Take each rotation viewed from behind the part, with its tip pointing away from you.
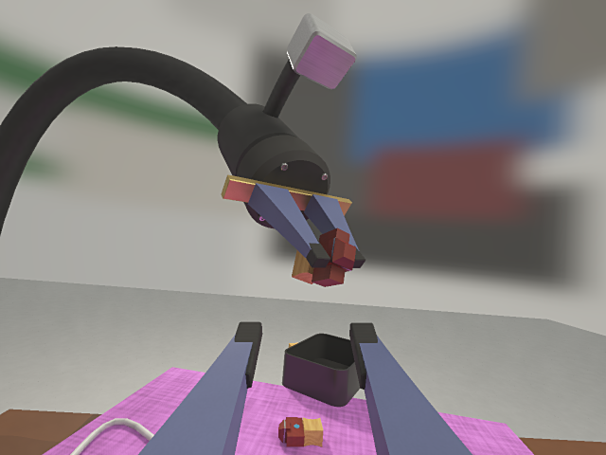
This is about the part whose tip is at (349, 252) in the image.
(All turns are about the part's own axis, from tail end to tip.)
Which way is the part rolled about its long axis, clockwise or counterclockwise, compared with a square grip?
Counterclockwise
